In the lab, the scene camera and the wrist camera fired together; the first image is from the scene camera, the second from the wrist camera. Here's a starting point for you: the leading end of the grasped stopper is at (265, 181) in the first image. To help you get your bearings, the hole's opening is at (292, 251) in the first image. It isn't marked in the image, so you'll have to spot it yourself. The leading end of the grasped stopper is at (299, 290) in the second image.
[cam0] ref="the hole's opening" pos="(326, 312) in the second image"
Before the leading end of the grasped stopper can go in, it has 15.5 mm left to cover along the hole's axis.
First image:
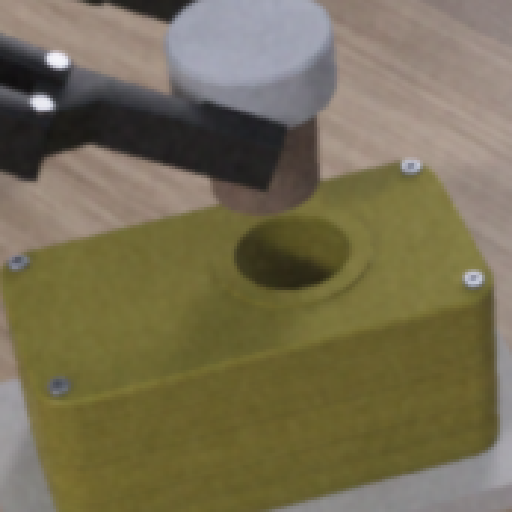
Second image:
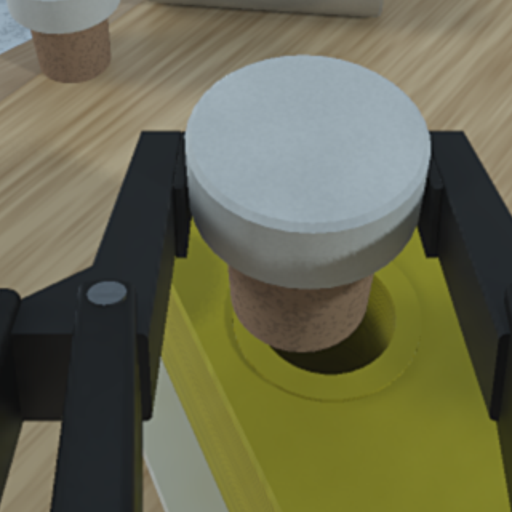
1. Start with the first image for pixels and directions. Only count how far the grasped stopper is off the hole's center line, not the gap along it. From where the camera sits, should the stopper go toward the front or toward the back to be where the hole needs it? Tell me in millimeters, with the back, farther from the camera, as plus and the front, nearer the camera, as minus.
-7.3 mm
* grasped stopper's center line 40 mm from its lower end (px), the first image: (248, 37)
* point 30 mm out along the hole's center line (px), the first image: (280, 148)
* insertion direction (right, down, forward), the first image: [0.05, 0.73, 0.68]
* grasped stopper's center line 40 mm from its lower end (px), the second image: (307, 137)
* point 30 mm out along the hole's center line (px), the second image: (335, 214)
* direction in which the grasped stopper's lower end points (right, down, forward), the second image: [0.00, 0.74, 0.67]
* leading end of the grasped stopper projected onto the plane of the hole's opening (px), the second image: (296, 338)
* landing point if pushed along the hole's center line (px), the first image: (271, 234)
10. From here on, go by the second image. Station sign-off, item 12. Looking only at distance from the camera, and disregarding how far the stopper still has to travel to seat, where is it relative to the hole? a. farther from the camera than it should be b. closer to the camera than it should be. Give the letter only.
b
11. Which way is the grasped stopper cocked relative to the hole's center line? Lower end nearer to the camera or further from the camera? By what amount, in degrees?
0°
